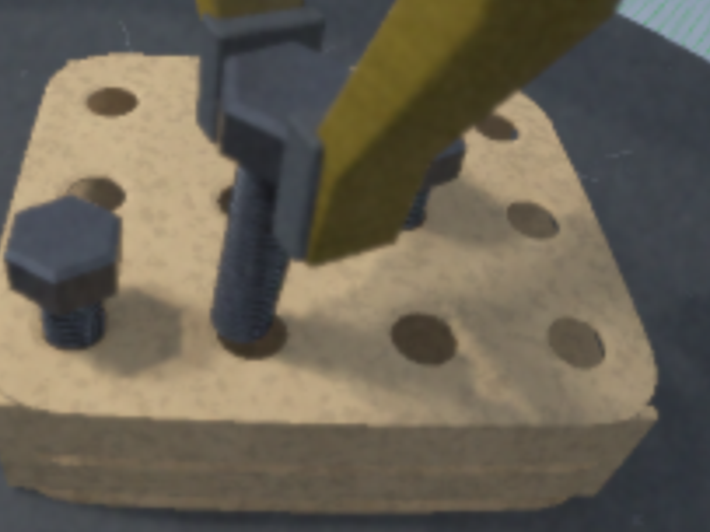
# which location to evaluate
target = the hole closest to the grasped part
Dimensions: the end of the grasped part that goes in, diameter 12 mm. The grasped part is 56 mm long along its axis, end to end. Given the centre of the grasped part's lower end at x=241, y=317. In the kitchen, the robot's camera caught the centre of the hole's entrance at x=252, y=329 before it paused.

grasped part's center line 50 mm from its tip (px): x=289, y=116
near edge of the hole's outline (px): x=248, y=357
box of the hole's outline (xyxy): [216, 302, 288, 357]
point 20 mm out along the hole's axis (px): x=262, y=253
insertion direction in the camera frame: [-0.04, 0.68, 0.73]
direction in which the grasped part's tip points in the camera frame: [-0.10, 0.59, 0.80]
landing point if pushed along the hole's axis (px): x=240, y=326
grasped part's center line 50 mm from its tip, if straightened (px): x=268, y=88

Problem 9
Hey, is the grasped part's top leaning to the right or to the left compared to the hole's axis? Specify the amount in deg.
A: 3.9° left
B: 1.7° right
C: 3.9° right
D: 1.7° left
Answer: C

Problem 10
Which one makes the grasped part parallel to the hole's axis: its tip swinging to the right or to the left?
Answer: right

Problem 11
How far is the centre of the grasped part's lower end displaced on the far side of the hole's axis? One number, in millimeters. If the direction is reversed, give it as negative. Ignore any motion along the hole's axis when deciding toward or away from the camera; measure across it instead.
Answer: 0.3

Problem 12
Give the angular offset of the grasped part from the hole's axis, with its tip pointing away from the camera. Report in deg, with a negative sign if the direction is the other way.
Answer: 6.4
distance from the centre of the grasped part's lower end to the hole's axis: 2.4 mm
